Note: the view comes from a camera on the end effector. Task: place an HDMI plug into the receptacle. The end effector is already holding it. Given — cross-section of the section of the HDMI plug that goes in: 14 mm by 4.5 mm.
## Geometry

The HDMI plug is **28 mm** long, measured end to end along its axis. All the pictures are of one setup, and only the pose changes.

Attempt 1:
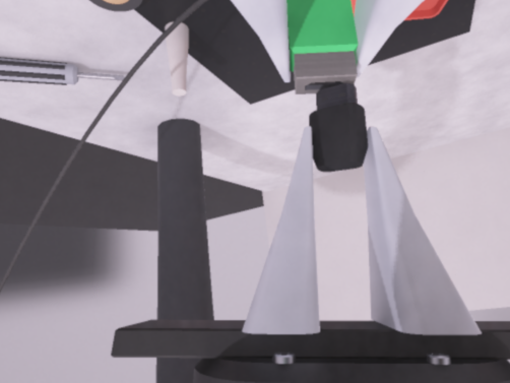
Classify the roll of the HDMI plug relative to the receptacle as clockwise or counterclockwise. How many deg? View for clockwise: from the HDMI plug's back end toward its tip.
counterclockwise, 26.7°

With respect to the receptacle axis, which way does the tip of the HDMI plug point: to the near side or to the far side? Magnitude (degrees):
far side, 0.6°

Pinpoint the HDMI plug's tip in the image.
(334, 89)

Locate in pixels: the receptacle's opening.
(325, 85)

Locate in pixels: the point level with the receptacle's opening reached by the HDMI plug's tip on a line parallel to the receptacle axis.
(334, 85)

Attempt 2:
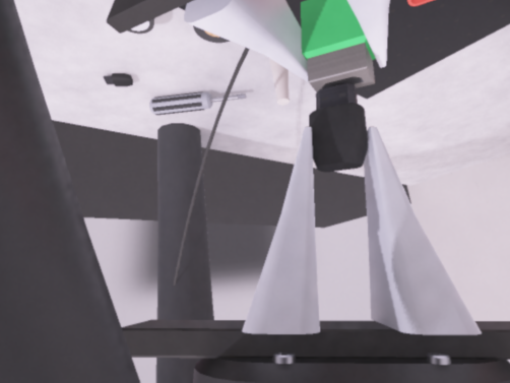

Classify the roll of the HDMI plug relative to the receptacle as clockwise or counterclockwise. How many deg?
clockwise, 1.1°

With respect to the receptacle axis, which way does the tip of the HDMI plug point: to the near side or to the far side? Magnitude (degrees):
0.0°

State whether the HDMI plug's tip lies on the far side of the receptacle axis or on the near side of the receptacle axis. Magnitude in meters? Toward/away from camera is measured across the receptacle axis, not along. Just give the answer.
far side, 0.0007 m

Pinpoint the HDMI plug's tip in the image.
(334, 89)

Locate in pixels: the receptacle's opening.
(341, 83)

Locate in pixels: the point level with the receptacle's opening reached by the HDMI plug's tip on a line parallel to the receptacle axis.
(334, 85)

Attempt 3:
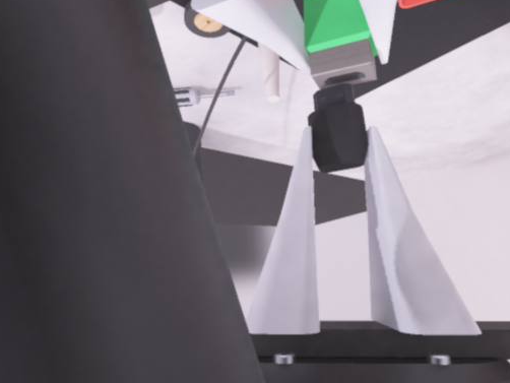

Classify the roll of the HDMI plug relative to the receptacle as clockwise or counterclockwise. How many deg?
counterclockwise, 2.3°

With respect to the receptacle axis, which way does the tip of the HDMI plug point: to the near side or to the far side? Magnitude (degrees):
far side, 0.2°

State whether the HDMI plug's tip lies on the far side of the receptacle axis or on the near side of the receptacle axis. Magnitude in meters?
far side, 0.0007 m

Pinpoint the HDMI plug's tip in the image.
(331, 89)

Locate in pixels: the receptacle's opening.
(344, 78)

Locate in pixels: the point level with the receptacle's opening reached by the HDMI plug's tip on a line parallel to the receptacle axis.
(331, 80)

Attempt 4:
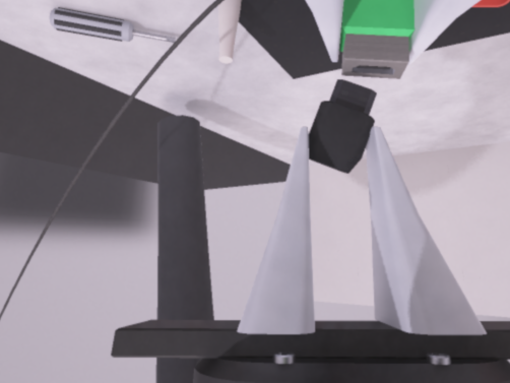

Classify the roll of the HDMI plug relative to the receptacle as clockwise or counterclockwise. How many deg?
clockwise, 2.4°

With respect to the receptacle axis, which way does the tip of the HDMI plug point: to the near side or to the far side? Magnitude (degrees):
near side, 8.2°

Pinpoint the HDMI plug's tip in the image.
(357, 86)

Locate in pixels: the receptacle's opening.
(373, 69)

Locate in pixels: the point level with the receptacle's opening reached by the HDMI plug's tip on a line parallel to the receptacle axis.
(357, 68)

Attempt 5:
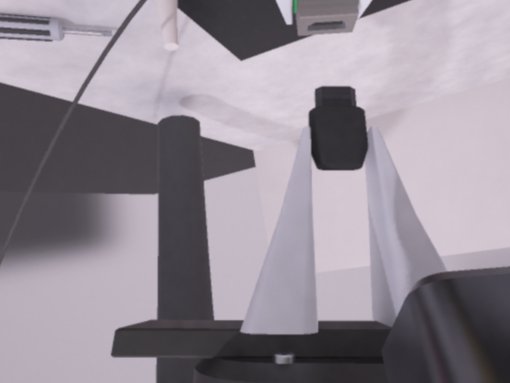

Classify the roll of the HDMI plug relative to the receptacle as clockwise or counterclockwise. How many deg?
counterclockwise, 1.2°

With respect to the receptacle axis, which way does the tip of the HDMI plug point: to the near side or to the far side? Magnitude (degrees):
far side, 7.3°

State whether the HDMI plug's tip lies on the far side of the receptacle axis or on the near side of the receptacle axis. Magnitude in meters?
far side, 0.0024 m

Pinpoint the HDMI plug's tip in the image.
(334, 89)

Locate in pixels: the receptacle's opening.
(327, 25)

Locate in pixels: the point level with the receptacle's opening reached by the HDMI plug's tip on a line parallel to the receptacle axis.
(326, 29)

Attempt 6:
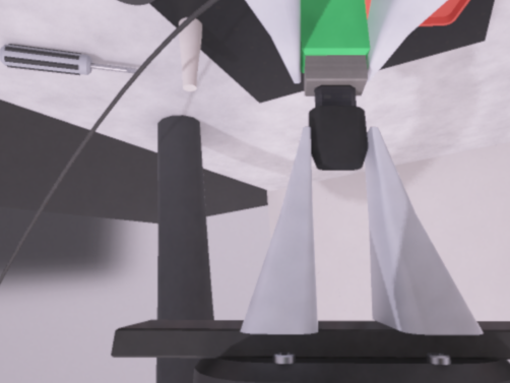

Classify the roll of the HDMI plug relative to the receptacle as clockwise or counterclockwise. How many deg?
0.0°

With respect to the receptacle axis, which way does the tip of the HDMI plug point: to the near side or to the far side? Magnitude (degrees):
0.0°

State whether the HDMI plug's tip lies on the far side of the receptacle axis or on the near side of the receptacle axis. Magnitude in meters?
0.0000 m

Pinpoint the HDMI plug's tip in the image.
(334, 89)

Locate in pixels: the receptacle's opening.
(334, 88)

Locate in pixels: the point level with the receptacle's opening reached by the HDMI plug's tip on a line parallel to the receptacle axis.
(334, 88)

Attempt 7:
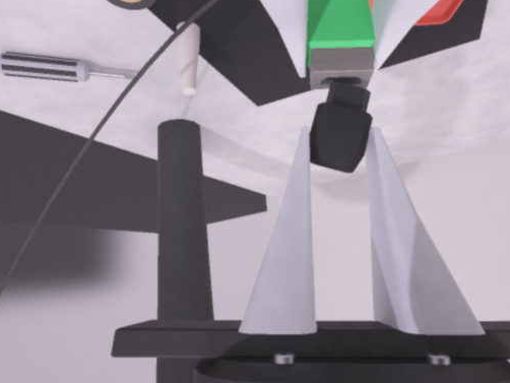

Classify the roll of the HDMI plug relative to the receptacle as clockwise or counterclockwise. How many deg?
counterclockwise, 1.4°

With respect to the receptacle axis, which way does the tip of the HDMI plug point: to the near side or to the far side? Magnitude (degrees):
near side, 4.4°

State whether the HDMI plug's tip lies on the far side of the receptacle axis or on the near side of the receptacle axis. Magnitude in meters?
near side, 0.0010 m

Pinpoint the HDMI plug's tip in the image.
(350, 87)

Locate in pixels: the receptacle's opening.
(341, 80)

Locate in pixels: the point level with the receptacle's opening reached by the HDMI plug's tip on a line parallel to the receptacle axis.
(349, 78)

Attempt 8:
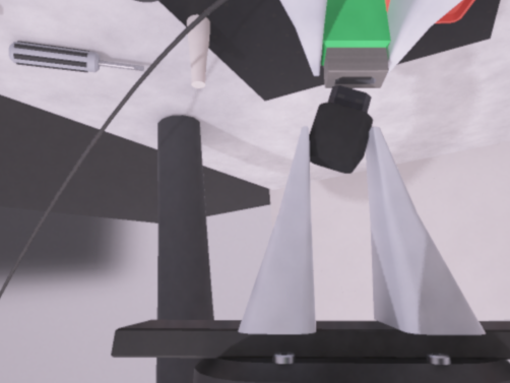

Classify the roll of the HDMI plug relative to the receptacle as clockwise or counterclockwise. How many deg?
0.0°

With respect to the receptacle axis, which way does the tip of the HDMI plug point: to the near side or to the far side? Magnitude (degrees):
far side, 5.4°

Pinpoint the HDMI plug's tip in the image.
(351, 91)

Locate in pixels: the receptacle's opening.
(355, 80)

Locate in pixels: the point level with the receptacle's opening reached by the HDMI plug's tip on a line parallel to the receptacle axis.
(350, 80)
